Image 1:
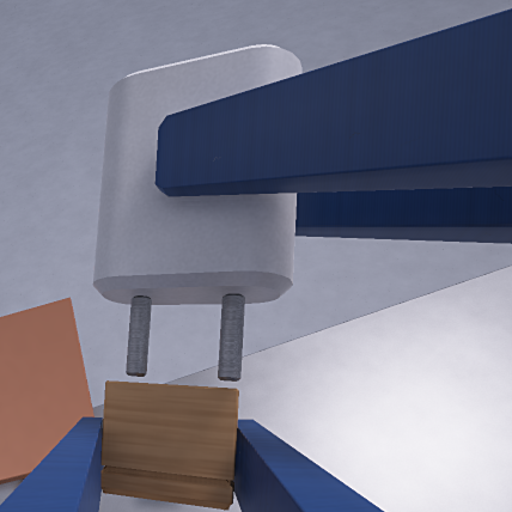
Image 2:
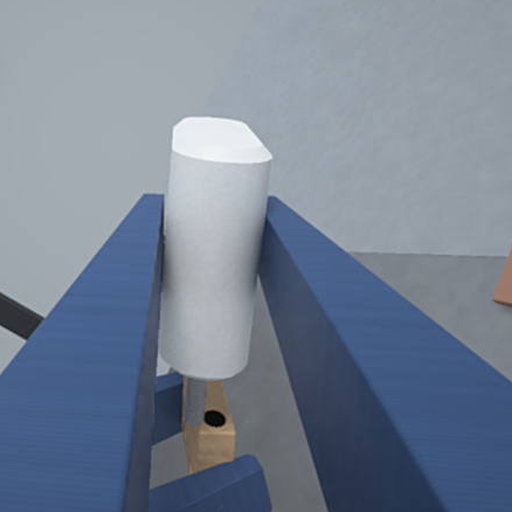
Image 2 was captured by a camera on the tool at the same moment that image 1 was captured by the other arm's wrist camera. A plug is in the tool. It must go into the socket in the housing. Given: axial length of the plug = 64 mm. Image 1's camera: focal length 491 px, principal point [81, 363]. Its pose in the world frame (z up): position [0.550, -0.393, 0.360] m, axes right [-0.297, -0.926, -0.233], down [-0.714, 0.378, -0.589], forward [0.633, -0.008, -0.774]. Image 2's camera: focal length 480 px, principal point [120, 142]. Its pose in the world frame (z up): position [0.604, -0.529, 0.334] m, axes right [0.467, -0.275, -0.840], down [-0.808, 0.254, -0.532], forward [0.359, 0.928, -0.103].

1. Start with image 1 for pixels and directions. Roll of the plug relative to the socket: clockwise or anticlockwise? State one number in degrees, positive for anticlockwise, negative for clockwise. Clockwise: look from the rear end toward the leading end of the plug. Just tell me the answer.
-6
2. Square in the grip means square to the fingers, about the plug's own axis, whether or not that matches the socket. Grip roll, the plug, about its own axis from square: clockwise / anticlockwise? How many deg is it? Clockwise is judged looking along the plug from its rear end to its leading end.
0 degrees
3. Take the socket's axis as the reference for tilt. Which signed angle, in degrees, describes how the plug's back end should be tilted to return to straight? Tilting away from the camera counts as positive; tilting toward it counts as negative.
-3°
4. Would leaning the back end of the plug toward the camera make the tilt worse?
No
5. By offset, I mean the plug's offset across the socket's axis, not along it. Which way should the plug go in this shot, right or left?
It should go left.
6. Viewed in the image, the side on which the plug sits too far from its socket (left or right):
Right
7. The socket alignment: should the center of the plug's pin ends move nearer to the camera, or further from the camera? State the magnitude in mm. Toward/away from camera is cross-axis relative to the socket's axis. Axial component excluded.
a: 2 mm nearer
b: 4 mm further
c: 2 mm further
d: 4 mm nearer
b
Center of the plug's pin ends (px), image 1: [180, 378]
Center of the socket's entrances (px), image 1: [171, 384]
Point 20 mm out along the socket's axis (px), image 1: [177, 291]
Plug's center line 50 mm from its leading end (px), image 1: [195, 143]
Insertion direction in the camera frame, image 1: [-0.06, 1.00, -0.04]
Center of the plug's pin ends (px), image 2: [192, 390]
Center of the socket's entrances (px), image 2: [207, 389]
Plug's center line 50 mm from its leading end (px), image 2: [211, 191]
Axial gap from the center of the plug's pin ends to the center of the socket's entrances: 1 mm
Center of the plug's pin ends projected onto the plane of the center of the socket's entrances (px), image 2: [192, 395]
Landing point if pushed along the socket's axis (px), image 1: [180, 384]
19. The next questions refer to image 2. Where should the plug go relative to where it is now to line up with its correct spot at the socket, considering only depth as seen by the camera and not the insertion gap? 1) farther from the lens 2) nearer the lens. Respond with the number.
1
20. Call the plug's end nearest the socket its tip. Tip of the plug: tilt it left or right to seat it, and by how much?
Right by 3°
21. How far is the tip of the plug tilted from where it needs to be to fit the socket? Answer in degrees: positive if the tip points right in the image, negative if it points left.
-3°
